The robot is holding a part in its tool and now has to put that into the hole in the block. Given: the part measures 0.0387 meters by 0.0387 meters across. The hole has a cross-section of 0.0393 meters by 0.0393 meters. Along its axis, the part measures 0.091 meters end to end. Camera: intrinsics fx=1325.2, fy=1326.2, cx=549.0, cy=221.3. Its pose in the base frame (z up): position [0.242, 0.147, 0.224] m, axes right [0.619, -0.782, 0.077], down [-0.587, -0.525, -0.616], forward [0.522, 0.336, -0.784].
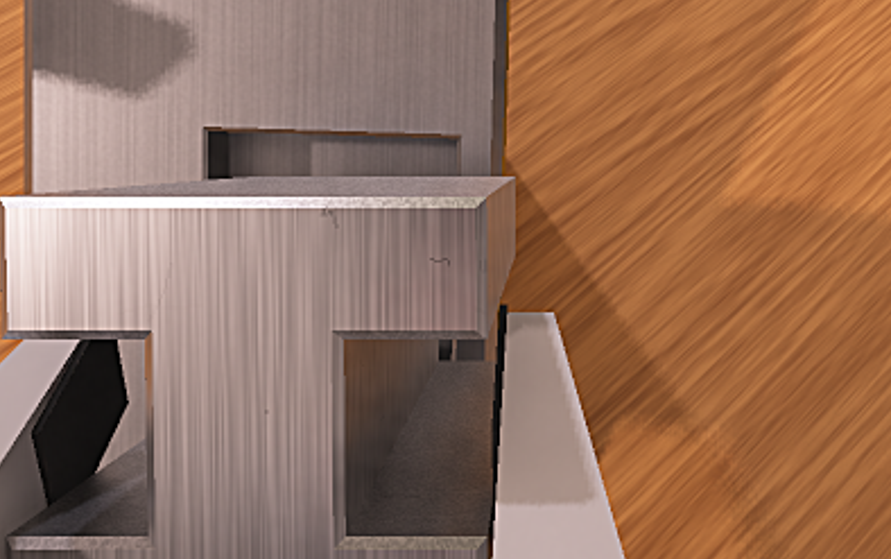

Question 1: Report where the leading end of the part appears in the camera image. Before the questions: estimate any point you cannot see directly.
[385, 307]
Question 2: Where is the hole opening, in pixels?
[331, 258]
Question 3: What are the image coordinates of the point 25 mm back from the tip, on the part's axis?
[361, 329]
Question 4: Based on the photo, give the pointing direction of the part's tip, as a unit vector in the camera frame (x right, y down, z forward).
[0.00, -0.05, 1.00]
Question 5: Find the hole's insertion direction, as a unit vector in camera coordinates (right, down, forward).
[-0.08, -0.08, 0.99]
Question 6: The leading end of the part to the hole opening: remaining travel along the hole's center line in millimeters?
Can't tell exactly from nearly end-on: about 11 to 34 mm. A side view would help.
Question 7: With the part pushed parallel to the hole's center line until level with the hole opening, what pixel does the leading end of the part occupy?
[390, 291]
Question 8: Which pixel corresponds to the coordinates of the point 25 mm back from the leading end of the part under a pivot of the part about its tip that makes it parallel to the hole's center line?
[376, 335]
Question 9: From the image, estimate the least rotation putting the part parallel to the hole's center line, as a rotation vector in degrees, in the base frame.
[4, 1, 3]
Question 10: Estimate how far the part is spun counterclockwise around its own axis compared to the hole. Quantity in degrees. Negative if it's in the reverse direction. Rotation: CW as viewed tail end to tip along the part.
+2
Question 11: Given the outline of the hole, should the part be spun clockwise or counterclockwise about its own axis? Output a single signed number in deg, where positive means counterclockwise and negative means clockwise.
-2
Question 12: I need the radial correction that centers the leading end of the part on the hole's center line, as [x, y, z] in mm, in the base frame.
[-3.3, 9.8, 3.5]
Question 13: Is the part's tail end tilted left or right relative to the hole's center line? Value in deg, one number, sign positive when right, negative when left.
-4
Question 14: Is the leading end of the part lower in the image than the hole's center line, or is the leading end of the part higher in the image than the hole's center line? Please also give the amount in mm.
5.5 mm lower
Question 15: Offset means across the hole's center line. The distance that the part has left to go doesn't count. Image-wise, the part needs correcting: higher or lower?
Higher
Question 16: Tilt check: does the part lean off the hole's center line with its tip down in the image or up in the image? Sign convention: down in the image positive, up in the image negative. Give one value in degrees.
+2
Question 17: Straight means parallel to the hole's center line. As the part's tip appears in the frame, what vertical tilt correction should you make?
Tip tilted up
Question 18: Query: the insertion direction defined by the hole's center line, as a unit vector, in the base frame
[0.52, 0.44, -0.73]
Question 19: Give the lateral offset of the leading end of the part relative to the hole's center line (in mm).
10.9
